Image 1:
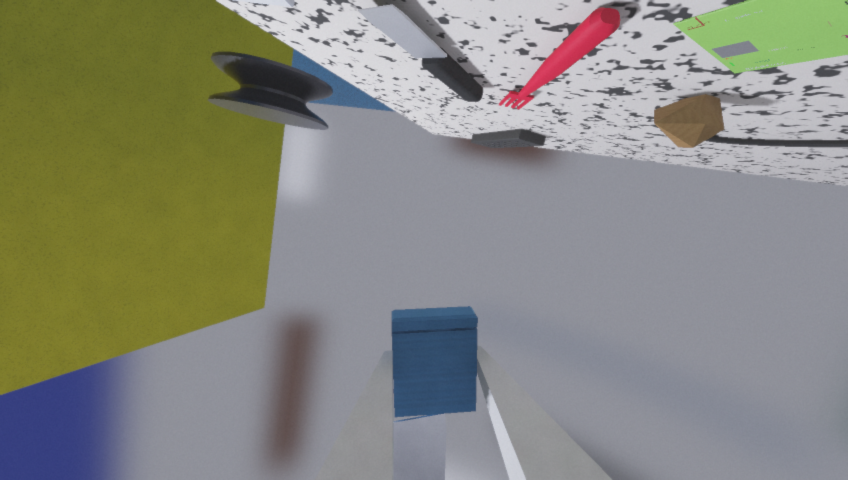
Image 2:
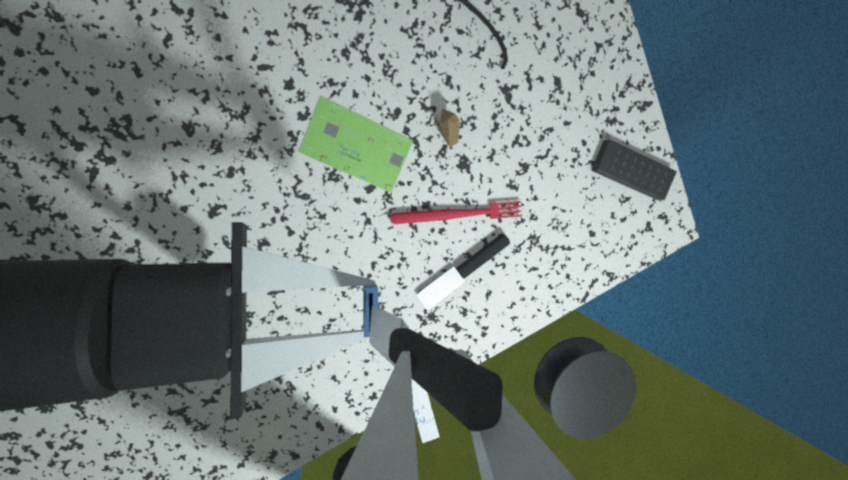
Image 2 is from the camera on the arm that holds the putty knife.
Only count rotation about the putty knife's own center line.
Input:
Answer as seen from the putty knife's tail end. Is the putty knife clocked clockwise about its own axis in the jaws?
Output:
yes
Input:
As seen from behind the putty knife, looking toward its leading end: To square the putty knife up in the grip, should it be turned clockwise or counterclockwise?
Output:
counterclockwise
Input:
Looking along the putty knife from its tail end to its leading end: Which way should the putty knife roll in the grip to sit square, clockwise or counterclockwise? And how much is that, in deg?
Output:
counterclockwise, 6°
